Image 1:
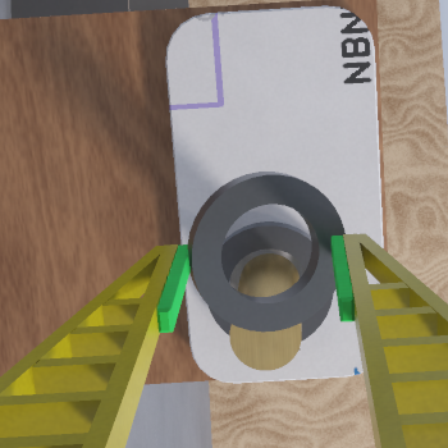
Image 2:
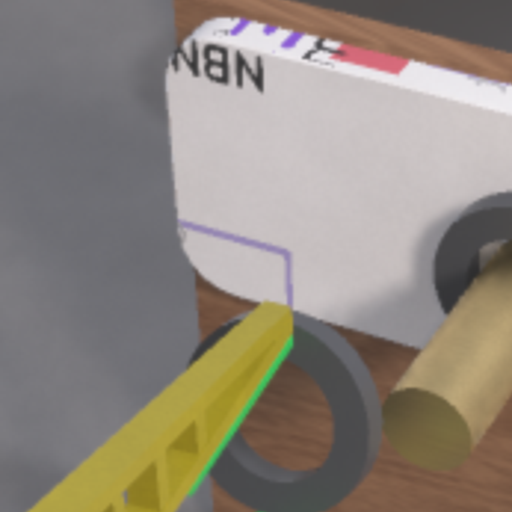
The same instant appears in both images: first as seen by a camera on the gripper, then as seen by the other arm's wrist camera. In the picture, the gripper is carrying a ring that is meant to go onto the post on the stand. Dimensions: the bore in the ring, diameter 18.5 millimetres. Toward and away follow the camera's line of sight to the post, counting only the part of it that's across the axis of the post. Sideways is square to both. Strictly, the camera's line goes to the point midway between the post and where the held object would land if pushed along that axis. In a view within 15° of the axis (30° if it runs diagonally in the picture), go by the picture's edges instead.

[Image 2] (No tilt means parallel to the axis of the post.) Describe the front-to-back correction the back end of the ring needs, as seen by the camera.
Leaning away from the camera
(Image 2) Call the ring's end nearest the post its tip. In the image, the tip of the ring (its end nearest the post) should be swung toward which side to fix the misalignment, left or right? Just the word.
left
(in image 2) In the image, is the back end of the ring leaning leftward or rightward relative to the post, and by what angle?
Leftward, 8.0°
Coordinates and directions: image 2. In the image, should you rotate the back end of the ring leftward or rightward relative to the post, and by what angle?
Rightward, 8.0°
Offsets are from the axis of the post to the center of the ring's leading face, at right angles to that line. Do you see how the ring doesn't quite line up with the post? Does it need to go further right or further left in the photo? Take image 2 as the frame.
It needs to go further right.
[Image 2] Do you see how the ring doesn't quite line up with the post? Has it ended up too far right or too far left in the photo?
It's ended up too far left.
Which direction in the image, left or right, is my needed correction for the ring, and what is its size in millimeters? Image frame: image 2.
Right, 17.0 mm
